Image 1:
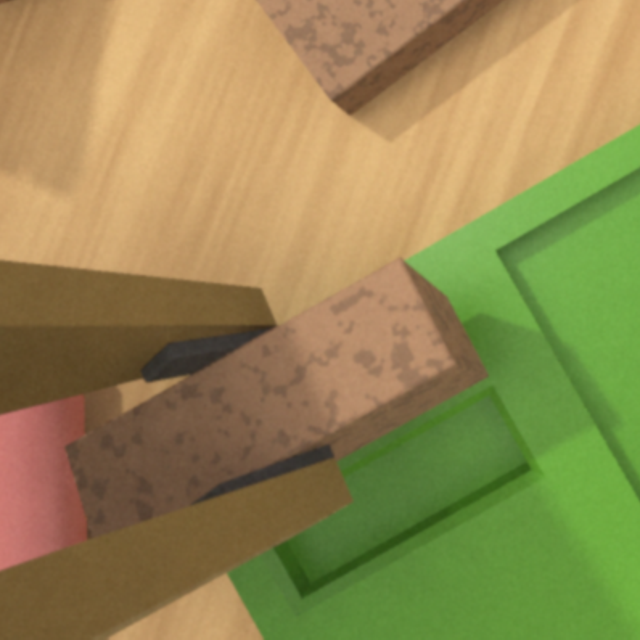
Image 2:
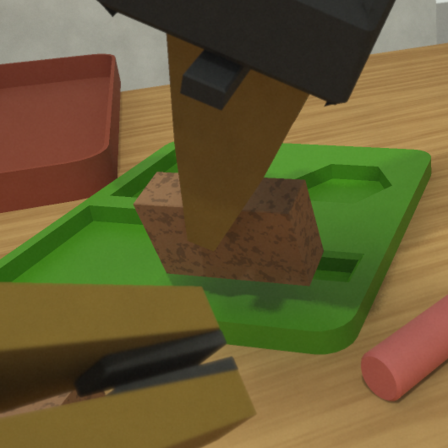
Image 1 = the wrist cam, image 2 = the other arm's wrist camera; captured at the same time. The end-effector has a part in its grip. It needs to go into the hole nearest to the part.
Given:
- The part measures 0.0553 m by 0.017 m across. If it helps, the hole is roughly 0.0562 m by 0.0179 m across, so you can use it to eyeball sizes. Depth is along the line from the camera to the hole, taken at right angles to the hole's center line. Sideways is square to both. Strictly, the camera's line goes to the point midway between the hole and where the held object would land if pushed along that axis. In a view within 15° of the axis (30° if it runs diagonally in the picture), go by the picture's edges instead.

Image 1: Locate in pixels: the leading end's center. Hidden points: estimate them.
[340, 407]
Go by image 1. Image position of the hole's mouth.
[393, 501]
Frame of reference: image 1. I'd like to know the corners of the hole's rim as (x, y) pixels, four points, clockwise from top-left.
[256, 529], [489, 397], [532, 473], [299, 604]
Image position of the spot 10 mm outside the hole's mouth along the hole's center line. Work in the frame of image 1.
[385, 522]
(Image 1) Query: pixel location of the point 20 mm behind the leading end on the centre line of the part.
[296, 407]
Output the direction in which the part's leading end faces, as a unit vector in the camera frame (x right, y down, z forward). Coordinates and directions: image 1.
[0.16, 0.24, 0.96]
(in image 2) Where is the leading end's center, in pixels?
[245, 262]
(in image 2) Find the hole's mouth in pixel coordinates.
[285, 261]
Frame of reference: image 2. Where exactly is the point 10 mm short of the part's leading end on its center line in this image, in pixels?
[238, 243]
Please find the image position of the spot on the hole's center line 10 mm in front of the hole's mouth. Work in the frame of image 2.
[282, 239]
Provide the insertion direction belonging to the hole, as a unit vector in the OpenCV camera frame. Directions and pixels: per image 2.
[0.04, 0.90, 0.43]
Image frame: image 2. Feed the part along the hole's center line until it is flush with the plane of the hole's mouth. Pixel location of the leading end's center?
[250, 292]
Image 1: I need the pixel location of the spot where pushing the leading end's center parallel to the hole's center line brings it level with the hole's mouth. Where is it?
[355, 391]
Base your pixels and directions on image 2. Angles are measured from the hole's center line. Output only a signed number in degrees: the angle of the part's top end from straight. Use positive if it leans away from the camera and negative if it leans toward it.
-14
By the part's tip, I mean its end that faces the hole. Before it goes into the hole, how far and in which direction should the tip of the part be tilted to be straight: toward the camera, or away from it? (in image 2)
14° toward the camera
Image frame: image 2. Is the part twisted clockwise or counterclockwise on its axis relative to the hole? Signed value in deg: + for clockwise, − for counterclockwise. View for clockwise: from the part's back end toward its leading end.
0
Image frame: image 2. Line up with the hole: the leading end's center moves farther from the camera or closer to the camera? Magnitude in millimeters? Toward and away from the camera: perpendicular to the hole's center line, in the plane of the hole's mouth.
19.2 mm farther
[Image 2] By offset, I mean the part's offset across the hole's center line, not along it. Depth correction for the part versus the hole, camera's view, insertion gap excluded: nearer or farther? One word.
farther
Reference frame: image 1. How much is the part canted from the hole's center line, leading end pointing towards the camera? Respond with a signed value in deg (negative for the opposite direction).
-9
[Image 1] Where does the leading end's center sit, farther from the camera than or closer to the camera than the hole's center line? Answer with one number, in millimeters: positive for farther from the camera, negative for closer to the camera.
-15.4
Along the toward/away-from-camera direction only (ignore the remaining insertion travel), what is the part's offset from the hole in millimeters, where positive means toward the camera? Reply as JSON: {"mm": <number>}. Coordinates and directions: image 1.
{"mm": 15.4}
